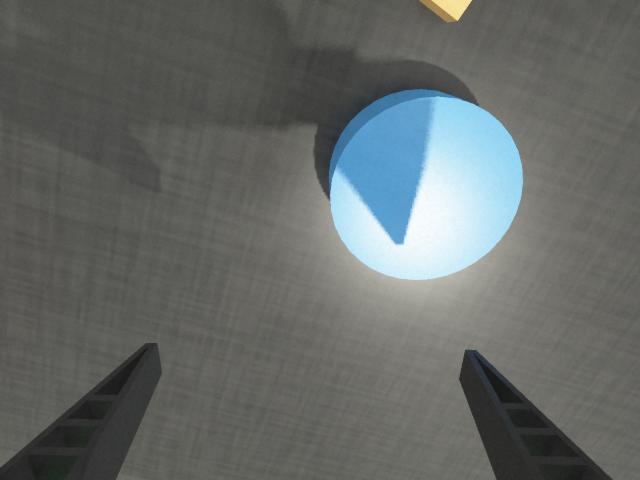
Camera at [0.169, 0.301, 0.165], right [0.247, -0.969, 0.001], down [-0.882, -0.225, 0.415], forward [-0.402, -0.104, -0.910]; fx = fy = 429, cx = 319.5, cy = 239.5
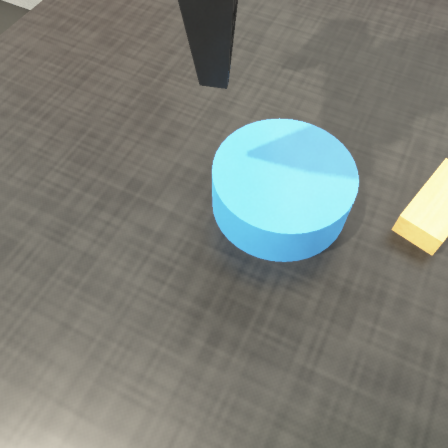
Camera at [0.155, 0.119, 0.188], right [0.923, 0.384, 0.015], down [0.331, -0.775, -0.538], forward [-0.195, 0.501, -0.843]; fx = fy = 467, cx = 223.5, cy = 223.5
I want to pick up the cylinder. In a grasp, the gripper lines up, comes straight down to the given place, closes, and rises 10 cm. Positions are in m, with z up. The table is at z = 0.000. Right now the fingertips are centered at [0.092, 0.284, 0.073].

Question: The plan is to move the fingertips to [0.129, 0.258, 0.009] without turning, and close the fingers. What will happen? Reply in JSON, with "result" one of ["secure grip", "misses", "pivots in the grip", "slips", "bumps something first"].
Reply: {"result": "secure grip"}

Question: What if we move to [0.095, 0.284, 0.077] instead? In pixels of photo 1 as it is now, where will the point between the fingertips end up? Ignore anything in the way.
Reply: [314, 362]

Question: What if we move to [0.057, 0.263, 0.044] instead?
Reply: [343, 392]

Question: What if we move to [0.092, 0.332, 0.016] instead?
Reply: [190, 236]

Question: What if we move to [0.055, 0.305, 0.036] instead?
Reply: [235, 359]

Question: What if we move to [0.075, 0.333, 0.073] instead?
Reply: [122, 374]

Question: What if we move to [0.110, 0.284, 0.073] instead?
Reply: [328, 308]
